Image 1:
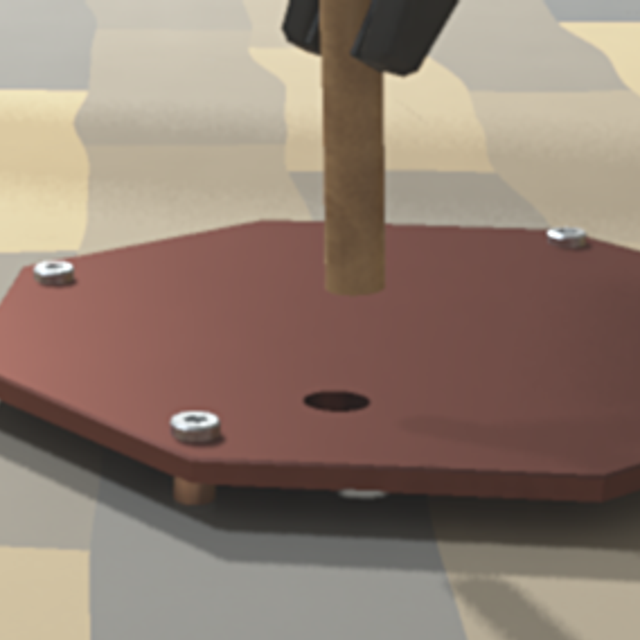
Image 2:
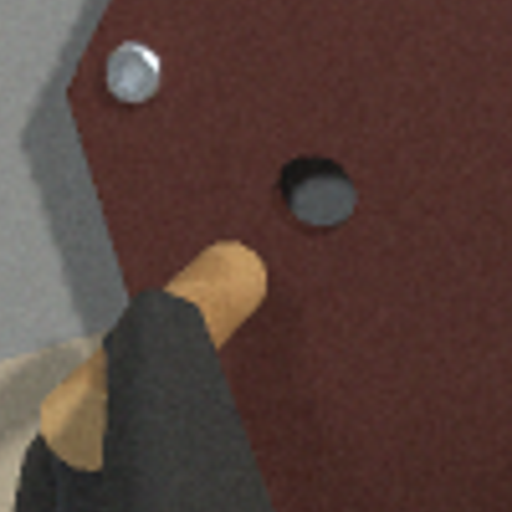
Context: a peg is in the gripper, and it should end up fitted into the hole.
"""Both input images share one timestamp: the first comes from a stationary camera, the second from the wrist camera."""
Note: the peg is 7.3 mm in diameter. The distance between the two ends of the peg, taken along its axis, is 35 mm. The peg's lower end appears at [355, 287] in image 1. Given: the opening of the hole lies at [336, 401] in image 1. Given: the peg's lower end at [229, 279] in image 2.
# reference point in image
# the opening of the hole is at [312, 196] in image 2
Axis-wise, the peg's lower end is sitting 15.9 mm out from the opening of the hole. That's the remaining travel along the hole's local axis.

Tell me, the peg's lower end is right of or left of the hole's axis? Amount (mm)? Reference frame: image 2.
3 mm left
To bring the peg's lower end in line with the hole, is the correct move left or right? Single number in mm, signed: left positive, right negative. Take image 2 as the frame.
-3
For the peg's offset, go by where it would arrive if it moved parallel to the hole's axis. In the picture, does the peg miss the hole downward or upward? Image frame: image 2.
It misses downward in the picture.
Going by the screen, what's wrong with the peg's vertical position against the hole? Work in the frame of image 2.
It's low
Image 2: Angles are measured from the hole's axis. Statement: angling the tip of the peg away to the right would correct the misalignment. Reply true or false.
false
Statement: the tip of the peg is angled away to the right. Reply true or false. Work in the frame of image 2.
true
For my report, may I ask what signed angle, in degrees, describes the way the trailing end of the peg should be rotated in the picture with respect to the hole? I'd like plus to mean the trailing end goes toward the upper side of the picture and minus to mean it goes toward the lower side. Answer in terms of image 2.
-3°
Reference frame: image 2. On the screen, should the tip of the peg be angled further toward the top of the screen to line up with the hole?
Yes
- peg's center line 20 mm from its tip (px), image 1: [353, 120]
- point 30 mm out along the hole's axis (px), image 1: [346, 162]
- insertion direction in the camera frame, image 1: [0.00, 0.91, 0.42]
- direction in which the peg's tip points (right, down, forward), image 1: [0.05, 0.90, 0.42]
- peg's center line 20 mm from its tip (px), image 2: [152, 356]
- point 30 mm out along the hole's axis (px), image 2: [221, 313]
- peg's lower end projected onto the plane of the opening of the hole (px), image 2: [276, 220]
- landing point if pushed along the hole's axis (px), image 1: [350, 412]
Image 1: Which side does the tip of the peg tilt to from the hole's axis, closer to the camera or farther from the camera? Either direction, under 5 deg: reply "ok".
ok
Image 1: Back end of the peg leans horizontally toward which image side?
Left
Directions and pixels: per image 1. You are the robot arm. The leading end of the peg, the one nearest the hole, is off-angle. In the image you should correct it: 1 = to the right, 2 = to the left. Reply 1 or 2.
2
